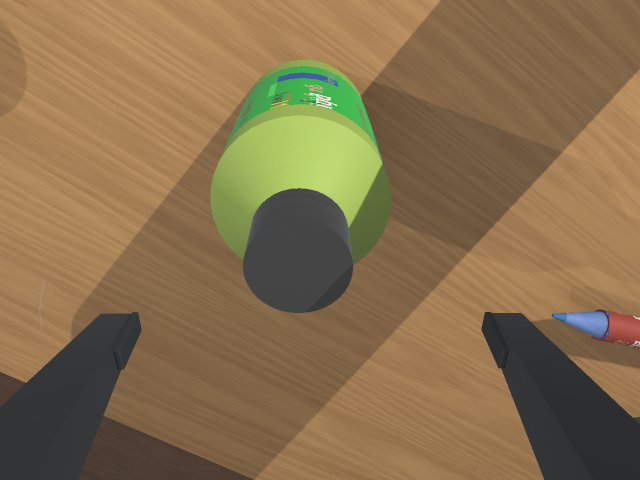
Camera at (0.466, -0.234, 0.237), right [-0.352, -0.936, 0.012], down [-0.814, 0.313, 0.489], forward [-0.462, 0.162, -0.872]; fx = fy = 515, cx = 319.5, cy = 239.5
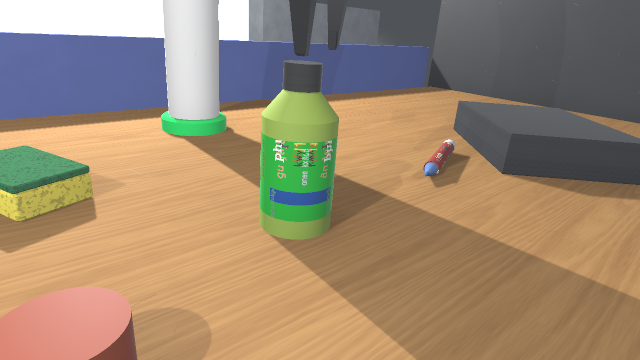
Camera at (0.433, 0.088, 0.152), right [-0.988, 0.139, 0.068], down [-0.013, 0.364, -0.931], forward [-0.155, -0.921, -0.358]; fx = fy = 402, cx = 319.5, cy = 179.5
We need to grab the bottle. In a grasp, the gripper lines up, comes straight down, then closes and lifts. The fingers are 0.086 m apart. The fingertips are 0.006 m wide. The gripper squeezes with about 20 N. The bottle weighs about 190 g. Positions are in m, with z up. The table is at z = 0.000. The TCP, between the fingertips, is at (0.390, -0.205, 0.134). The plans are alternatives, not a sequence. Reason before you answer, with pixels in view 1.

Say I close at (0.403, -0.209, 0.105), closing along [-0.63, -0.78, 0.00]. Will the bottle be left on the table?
Open fingertips: (159, 177) and (444, 260)
Their height above the table: 0.105 m
Way in: clear.
The fingers overlap it by 0.022 m from their tips.
Width at the pads: 0.029 m
Once gripped, the pads press on it about 20° from head-on.
Weight: about 190 g
Center of mass: (302, 164), 0.003 m horizontally from the middle of where it's gripped
The pads can hold that.
Answer: No

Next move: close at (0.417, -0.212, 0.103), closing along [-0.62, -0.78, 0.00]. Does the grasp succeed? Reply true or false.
Open fingertips: (145, 126) and (442, 214)
Their height above the table: 0.103 m
Way in: clear.
The fingers overlap it by 0.023 m from their tips.
They meet a corner or a slope.
That's too steep for friction to hold.
Answer: false
